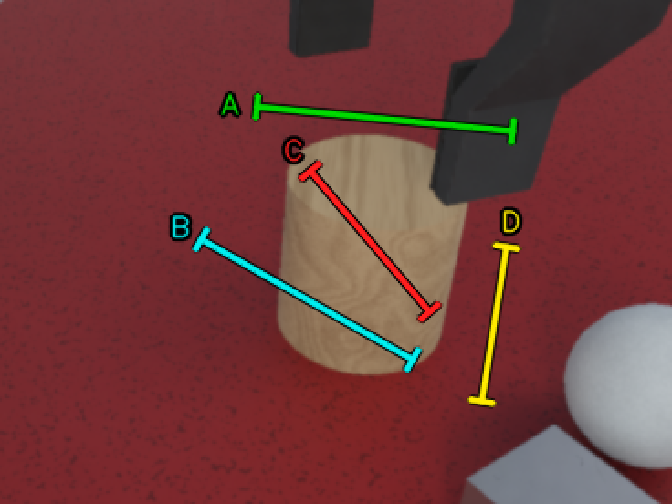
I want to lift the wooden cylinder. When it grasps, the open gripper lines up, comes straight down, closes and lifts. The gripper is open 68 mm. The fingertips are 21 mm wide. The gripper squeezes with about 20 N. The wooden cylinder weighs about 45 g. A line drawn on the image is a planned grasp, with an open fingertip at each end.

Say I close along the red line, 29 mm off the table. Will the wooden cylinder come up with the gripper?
Yes.
